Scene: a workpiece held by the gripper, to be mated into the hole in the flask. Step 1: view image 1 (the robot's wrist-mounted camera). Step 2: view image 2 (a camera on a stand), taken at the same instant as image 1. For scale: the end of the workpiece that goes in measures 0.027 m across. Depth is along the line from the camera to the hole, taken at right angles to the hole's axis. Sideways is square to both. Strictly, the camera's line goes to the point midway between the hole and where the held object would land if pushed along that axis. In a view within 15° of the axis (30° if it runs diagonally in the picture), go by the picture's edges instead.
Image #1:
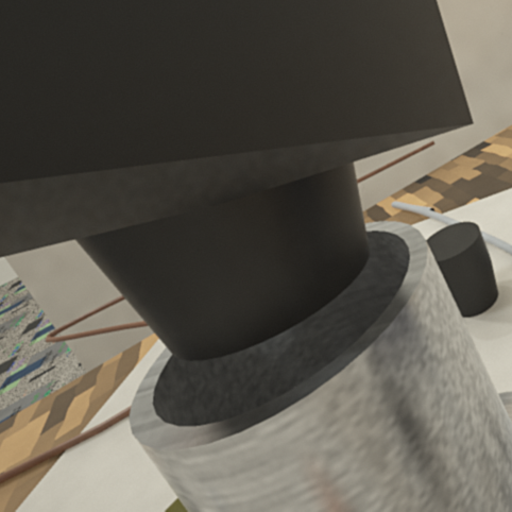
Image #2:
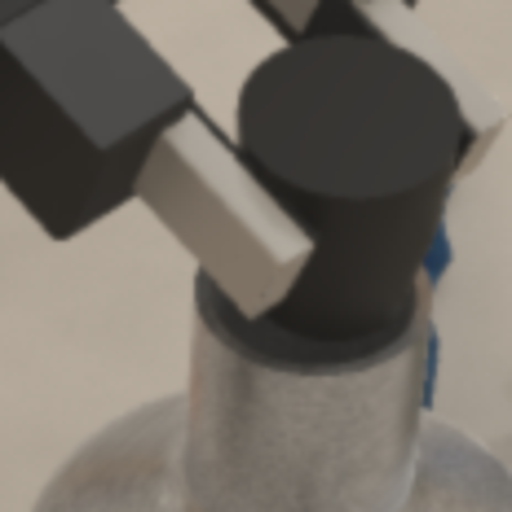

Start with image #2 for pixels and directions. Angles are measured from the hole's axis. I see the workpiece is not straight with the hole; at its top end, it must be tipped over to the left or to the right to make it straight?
It must be tipped to the left.
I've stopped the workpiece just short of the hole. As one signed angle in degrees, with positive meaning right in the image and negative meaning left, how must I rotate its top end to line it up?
-2°
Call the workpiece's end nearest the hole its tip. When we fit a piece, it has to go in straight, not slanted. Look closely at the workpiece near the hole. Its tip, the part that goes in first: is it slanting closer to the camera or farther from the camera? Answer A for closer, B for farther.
B
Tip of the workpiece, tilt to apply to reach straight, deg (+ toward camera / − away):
5°
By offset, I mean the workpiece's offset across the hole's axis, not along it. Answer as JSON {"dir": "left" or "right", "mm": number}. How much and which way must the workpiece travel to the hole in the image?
{"dir": "left", "mm": 1.8}
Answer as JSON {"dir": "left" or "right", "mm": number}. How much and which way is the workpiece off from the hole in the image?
{"dir": "right", "mm": 1.8}
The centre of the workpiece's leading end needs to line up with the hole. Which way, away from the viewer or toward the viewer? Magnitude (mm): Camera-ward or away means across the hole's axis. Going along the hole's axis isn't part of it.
0.4 mm toward
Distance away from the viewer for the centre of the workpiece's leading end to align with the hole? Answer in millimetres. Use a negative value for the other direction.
-0.4
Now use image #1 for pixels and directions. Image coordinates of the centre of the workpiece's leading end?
(275, 288)
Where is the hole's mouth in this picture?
(289, 308)
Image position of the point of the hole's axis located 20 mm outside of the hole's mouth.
(195, 142)
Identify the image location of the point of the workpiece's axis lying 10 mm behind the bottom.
(239, 206)
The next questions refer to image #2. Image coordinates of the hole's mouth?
(313, 292)
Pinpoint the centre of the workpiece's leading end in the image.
(327, 281)
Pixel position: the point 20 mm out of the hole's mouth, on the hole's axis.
(322, 182)
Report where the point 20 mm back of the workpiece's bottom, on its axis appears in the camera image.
(341, 180)
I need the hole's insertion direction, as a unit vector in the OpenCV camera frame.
[0.03, 0.70, 0.71]
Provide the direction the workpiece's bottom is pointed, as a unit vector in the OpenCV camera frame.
[0.01, 0.64, 0.77]
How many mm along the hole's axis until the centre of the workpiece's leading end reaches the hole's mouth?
2.0 mm
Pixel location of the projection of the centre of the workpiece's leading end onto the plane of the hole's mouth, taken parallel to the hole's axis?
(326, 292)
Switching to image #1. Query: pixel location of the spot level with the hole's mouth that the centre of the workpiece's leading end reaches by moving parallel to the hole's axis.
(284, 303)
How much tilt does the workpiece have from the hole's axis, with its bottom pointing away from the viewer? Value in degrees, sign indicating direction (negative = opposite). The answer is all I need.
-1
